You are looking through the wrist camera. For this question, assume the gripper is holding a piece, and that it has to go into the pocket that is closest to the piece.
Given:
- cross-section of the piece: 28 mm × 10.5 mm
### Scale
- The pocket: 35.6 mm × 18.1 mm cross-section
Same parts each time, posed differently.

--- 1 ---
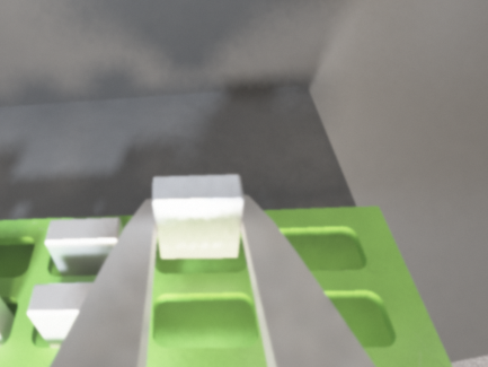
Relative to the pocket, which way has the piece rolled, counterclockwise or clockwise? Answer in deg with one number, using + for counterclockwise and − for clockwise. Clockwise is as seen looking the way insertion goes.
0
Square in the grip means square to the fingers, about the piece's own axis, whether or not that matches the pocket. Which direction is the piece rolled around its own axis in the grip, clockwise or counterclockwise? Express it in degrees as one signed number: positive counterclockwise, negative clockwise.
0
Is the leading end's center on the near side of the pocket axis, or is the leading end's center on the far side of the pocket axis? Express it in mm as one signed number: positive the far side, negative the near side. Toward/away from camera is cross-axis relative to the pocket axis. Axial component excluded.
-3.5
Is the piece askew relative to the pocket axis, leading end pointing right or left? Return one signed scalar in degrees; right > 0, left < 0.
-2
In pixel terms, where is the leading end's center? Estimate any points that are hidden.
(198, 245)
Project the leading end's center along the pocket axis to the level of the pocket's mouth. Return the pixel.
(199, 259)
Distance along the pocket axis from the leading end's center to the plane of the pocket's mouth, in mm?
10.0 mm

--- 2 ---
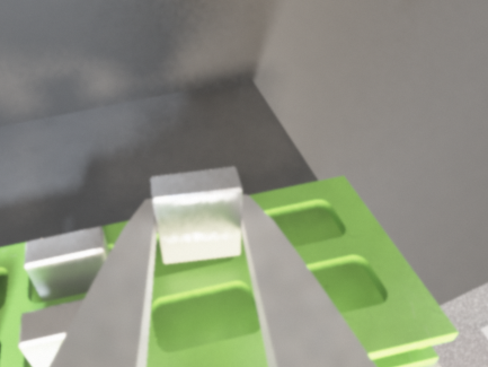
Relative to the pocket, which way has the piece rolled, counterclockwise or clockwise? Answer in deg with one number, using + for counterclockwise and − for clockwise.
-6
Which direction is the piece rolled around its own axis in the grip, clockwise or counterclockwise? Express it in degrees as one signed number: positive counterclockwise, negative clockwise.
6
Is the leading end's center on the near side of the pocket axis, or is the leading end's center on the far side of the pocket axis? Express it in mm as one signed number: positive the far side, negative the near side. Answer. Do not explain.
-3.2
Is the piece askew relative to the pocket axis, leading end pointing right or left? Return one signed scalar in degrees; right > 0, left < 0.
1
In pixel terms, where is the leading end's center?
(199, 247)
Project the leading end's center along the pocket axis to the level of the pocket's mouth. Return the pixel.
(200, 255)
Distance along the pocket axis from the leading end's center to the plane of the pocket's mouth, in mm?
4.9 mm

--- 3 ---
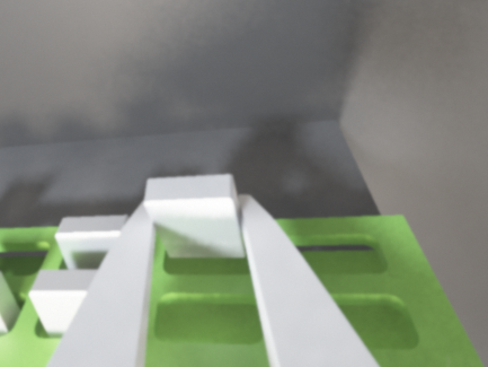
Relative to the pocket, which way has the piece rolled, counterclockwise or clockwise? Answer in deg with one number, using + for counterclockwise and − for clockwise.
-2
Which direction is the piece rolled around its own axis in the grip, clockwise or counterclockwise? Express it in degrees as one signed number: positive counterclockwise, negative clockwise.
-5
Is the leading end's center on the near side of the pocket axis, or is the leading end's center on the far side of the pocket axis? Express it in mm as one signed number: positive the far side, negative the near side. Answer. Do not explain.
-2.3
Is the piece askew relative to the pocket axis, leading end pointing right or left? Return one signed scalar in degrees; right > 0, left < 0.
5
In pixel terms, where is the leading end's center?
(206, 245)
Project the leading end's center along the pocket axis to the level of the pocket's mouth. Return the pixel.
(209, 260)
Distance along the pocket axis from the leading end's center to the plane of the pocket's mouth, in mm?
7.9 mm

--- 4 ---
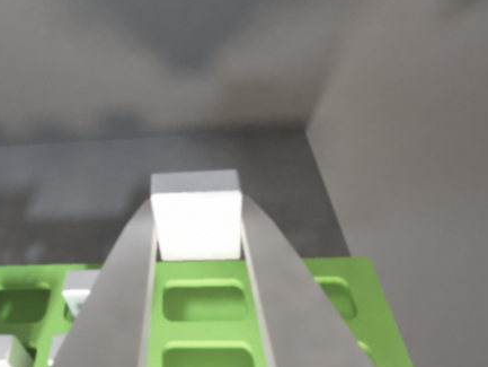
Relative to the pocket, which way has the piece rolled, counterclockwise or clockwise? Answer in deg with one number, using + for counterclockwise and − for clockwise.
0
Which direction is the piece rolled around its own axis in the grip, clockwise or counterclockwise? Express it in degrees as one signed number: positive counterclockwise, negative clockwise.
0
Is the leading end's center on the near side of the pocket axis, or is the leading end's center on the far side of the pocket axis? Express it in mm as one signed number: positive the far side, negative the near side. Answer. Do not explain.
0.0
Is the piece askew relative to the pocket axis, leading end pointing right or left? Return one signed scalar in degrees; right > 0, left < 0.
0
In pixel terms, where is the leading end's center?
(199, 247)
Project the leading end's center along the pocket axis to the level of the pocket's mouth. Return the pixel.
(203, 299)
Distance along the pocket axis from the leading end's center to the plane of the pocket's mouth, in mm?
39.5 mm

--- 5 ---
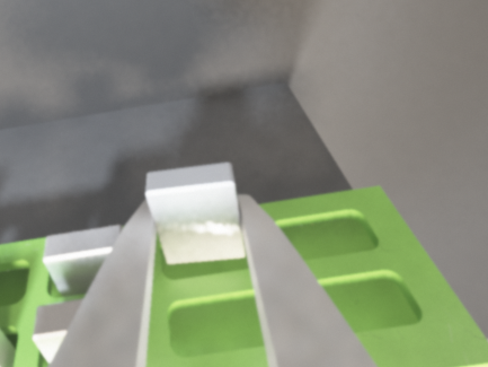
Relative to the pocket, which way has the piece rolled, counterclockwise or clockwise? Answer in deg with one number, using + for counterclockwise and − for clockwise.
-7
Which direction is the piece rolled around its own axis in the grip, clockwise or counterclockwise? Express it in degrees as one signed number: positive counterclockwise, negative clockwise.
0
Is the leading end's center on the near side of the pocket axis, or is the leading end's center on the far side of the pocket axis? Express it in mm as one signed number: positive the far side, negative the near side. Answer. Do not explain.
-1.8
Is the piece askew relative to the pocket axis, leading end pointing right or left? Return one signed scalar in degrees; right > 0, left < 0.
4
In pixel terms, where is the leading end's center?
(205, 249)
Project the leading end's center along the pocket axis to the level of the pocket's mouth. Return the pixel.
(205, 256)
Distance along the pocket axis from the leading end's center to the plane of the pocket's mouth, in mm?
4.4 mm

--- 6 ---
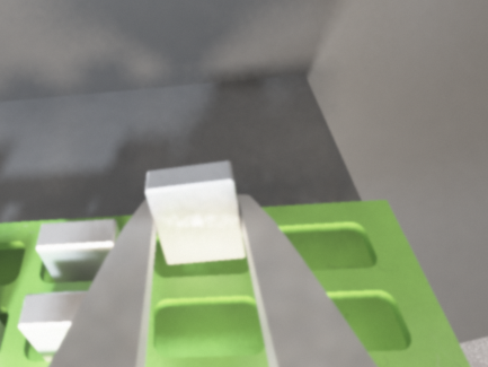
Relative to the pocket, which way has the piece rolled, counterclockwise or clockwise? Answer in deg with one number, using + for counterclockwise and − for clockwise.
-2
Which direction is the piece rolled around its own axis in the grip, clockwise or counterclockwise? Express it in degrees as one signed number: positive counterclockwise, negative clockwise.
-1
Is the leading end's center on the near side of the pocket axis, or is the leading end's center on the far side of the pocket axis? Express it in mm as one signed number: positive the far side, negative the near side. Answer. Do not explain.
-1.3
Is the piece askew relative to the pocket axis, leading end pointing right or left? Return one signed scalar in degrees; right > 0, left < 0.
6
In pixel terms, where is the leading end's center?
(205, 250)
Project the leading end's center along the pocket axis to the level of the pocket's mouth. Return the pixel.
(205, 255)
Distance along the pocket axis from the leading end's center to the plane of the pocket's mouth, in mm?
3.8 mm

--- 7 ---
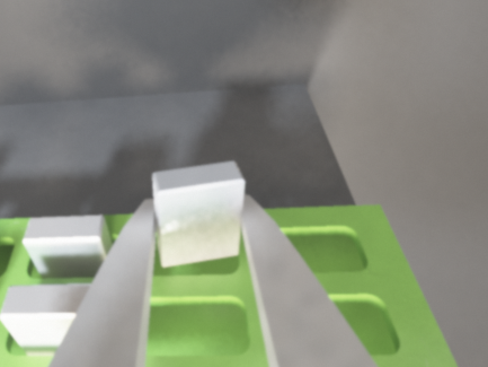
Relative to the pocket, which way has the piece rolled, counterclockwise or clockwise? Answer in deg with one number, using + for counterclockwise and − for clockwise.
11
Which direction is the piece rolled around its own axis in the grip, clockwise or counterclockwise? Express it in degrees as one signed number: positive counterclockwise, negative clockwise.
11
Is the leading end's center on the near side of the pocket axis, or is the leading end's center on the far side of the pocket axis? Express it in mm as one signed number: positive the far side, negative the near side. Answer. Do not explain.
-0.3
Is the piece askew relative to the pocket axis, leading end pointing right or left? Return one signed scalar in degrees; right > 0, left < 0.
-3
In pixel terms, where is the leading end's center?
(197, 250)
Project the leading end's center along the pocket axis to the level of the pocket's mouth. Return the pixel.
(197, 252)
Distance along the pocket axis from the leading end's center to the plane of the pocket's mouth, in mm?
1.5 mm

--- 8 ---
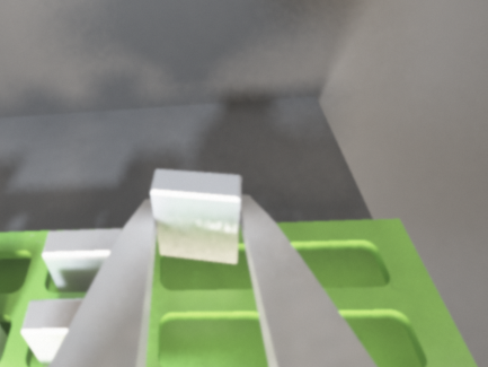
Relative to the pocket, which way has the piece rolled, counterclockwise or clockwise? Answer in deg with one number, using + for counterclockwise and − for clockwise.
-9
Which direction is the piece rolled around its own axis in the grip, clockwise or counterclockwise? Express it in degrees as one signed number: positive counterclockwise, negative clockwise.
-9
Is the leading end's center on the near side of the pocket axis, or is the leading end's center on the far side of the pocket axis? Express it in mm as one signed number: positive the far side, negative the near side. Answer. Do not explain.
4.8
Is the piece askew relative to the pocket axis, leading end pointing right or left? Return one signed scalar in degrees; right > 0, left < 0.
-1
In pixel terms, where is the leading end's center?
(199, 247)
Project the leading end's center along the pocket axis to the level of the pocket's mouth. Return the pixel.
(199, 254)
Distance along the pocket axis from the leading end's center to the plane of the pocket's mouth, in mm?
4.7 mm
